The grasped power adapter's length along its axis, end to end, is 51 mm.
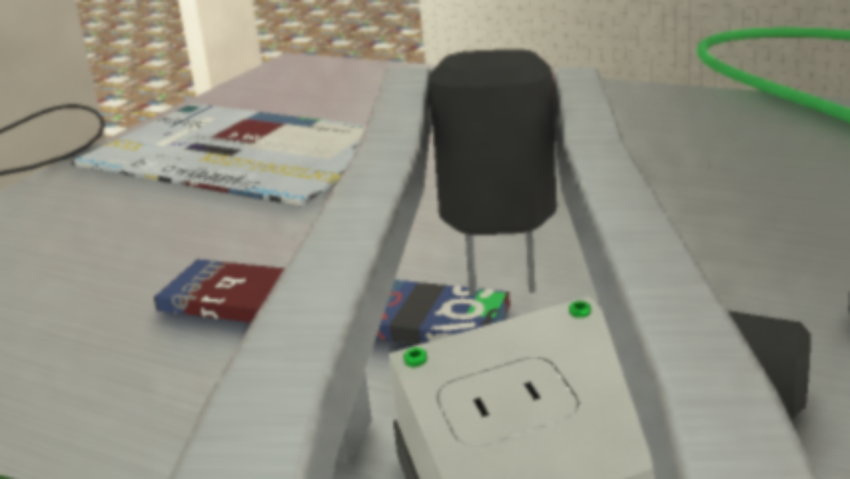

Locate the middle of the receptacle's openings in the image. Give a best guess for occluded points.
(506, 398)

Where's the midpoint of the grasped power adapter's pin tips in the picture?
(502, 287)

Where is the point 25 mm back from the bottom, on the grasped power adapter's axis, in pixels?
(496, 179)

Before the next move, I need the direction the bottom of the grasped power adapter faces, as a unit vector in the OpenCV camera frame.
[0.05, 0.97, 0.24]

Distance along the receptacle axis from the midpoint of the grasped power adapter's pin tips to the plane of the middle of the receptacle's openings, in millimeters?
31.9 mm

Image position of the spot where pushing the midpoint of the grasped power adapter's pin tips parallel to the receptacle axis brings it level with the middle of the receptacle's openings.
(511, 410)

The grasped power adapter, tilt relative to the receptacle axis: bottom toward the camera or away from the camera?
Toward

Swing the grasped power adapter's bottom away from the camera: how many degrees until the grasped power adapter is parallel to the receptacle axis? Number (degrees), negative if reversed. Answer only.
4.0

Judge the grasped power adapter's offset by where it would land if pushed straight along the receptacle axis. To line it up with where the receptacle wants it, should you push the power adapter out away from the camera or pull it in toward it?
Push out

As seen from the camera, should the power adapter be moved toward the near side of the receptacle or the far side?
far

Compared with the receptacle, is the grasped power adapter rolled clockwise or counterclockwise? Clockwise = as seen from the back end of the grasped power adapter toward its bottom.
Clockwise

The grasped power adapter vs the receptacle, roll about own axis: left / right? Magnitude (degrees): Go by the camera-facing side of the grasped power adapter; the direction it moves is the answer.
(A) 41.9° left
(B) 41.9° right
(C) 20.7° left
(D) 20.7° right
C
